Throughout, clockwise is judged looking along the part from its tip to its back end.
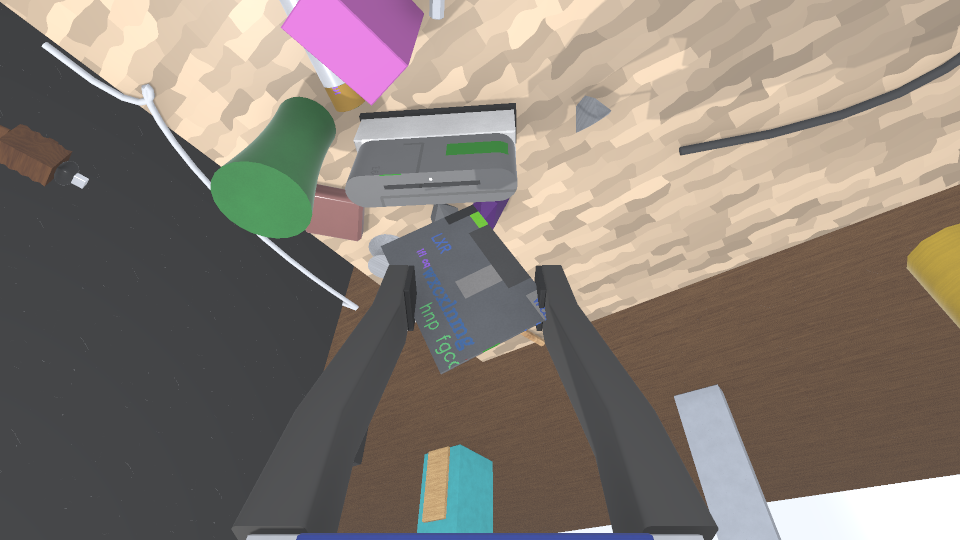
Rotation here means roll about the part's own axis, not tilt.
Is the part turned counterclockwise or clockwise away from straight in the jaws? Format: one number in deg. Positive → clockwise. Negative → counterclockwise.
12

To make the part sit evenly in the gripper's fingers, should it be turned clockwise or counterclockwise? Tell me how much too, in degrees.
12° counterclockwise

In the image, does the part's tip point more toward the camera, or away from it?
away
